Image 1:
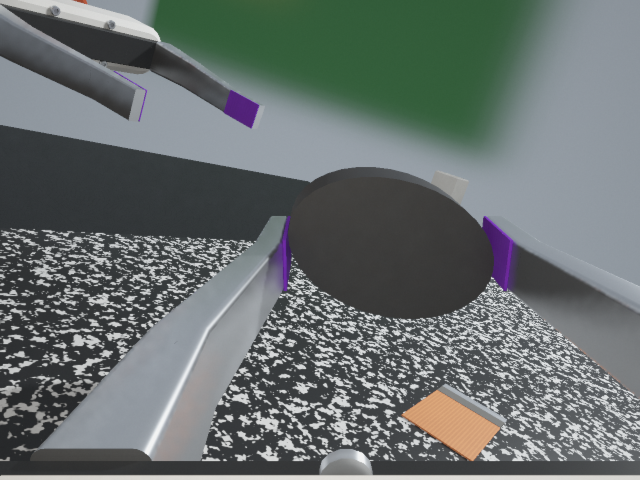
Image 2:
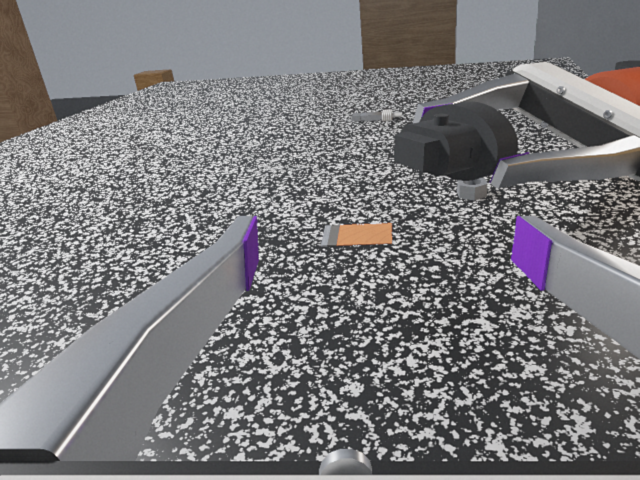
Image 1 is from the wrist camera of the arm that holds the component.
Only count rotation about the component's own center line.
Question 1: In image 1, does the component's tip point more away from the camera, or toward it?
away
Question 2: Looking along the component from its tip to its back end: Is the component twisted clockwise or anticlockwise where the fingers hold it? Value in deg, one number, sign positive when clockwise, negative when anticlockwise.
-17.6
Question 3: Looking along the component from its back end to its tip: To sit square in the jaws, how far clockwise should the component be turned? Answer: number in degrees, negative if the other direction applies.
-17.6
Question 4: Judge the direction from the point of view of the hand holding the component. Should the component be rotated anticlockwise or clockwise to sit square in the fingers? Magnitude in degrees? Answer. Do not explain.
17.6° anticlockwise
